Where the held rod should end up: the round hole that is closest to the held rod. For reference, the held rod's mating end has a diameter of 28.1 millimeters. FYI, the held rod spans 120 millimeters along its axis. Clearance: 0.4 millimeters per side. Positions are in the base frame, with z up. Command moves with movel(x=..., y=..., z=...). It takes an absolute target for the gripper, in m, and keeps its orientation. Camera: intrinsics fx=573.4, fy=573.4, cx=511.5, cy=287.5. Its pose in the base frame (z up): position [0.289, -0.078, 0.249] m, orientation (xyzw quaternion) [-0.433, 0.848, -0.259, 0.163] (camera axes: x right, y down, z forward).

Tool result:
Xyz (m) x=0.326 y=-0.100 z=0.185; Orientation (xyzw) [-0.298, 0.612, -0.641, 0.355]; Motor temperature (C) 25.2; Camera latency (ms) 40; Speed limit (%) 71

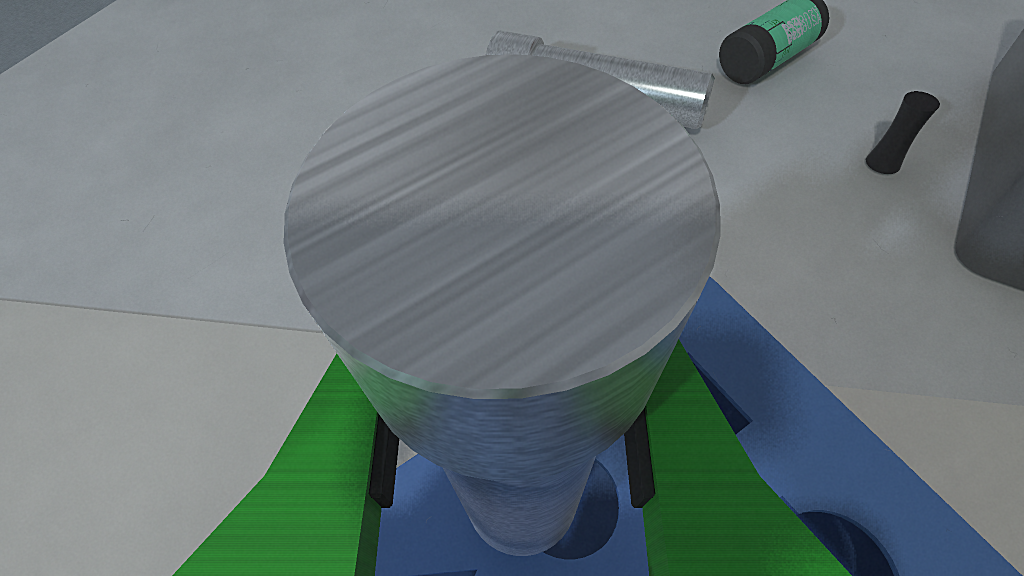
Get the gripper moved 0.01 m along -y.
movel(x=0.326, y=-0.110, z=0.185)
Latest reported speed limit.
71%
